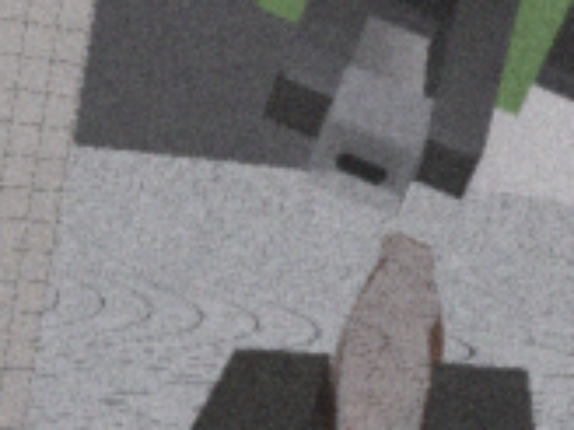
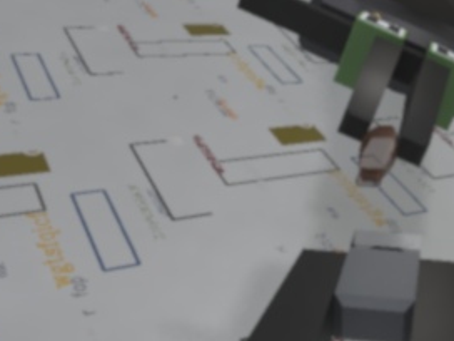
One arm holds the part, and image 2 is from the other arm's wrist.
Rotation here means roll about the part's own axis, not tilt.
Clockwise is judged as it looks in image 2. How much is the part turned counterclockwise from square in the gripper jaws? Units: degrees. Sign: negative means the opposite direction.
21

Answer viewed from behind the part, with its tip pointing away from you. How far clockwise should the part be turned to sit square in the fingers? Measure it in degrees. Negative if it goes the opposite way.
-21

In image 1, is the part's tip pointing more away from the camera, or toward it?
away

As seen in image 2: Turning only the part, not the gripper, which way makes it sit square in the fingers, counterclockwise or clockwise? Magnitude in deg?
21° clockwise
